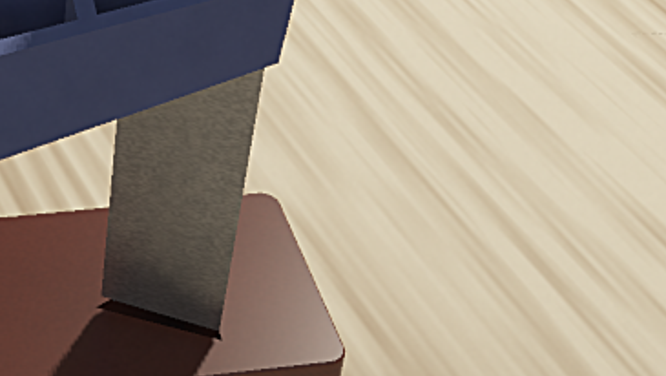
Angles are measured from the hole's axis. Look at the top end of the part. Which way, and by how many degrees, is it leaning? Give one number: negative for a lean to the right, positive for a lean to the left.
-2°

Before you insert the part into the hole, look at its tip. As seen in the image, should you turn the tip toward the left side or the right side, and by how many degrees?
The right side, 2 degrees

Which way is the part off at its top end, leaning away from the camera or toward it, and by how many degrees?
Toward the camera, 4°

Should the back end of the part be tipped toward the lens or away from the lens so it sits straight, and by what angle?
Away from the lens, 4°

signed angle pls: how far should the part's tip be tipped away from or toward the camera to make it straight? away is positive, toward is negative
-4°
